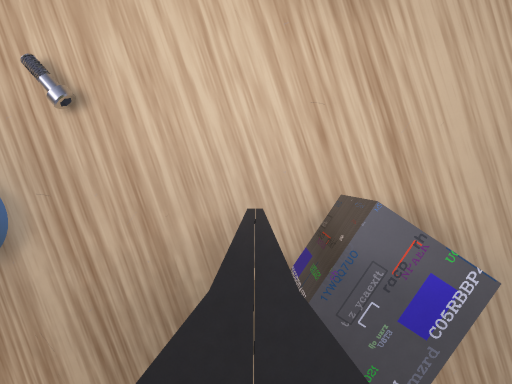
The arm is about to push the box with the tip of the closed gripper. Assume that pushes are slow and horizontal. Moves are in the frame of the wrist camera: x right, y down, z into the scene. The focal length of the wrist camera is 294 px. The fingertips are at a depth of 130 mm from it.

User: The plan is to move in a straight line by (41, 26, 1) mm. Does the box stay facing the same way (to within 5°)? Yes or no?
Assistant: Yes

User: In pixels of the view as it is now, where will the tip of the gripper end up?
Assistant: (347, 273)

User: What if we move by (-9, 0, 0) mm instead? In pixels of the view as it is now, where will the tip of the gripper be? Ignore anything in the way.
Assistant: (235, 214)

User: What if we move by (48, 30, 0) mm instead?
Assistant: (363, 281)

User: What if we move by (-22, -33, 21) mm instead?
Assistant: (211, 148)

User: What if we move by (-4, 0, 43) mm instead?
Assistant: (248, 209)
